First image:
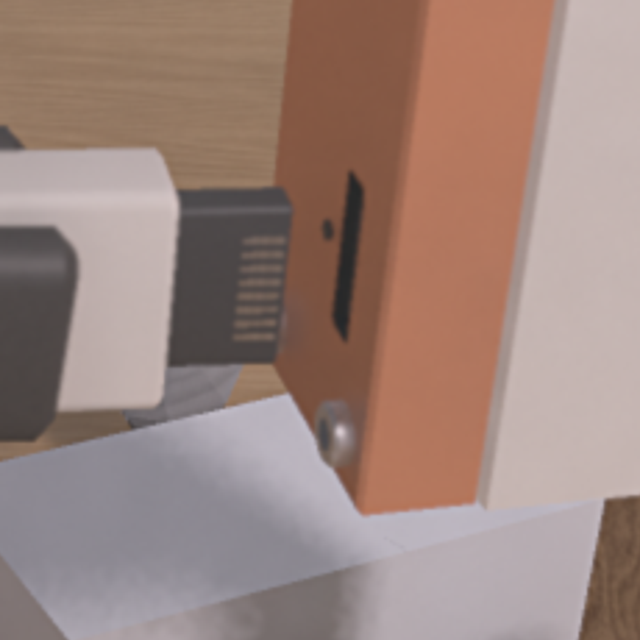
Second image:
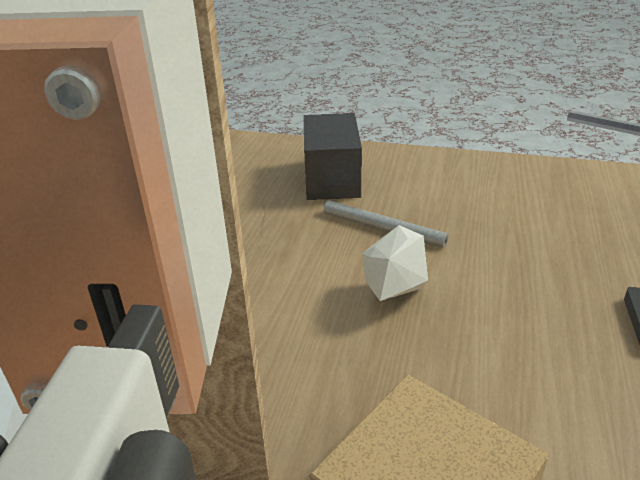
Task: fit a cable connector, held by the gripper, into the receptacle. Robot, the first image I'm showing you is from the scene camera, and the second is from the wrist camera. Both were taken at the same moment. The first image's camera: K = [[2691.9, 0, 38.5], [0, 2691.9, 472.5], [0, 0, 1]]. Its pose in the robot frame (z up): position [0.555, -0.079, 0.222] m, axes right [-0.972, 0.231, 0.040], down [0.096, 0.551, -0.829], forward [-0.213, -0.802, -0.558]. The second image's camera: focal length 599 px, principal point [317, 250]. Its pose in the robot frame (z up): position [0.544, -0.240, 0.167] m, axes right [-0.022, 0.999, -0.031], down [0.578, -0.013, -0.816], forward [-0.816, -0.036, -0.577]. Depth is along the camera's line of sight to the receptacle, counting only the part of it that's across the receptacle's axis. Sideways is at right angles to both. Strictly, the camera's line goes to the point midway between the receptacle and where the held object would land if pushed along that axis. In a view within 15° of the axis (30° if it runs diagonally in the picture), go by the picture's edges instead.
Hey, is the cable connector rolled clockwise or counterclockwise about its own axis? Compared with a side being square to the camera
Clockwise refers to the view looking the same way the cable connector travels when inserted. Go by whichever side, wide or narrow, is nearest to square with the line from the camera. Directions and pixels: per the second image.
counterclockwise
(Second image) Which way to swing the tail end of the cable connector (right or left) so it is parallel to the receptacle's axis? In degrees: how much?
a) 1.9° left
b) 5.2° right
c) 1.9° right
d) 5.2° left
b
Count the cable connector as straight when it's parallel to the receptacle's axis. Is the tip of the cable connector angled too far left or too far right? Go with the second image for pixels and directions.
Too far right
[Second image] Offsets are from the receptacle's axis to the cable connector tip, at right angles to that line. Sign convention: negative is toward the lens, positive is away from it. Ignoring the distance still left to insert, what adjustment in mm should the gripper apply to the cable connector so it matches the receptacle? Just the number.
9
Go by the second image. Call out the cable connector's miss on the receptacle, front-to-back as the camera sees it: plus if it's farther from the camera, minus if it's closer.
-9 mm
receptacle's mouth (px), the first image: [348, 257]
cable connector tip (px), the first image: [280, 276]
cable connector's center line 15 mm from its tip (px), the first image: [104, 281]
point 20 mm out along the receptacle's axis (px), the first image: [130, 275]
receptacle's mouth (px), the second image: [113, 323]
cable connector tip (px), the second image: [157, 347]
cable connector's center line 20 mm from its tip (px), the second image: [94, 477]
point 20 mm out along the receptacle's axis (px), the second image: [66, 431]
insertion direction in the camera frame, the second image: [0.02, -0.58, 0.82]
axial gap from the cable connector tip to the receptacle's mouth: 10 mm
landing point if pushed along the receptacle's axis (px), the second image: [173, 299]
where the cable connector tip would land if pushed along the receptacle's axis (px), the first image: [391, 266]
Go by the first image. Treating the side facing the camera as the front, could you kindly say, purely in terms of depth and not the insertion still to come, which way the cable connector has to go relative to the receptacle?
Toward the back
